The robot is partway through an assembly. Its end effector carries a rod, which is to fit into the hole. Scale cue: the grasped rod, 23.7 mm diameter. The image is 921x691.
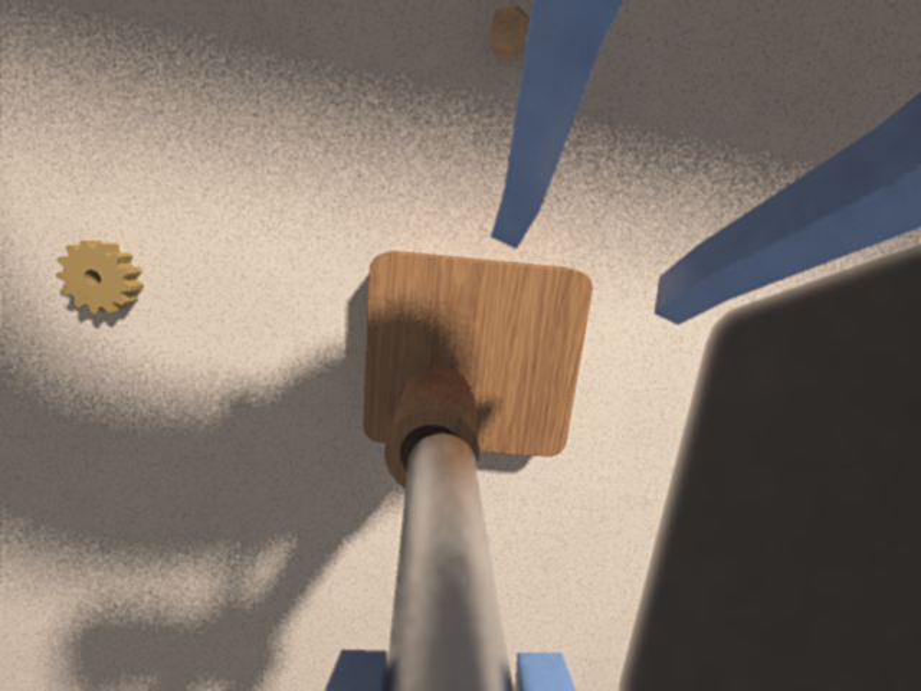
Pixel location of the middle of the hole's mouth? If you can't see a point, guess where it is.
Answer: (432, 454)
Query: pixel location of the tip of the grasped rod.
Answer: (441, 461)
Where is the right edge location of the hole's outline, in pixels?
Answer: (464, 457)
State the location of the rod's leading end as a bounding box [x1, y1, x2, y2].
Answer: [413, 436, 469, 486]
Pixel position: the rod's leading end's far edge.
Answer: (439, 486)
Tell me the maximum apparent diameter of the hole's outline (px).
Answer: 65
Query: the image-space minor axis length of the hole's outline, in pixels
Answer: 58
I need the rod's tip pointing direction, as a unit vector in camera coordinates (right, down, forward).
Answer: [-0.06, -0.28, 0.96]
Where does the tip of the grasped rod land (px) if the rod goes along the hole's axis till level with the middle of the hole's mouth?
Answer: (442, 454)
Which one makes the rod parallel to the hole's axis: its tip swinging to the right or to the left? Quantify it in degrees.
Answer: 3.5 degrees right
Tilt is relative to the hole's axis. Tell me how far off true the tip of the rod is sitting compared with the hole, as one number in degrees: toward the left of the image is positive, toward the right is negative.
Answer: 3.5°
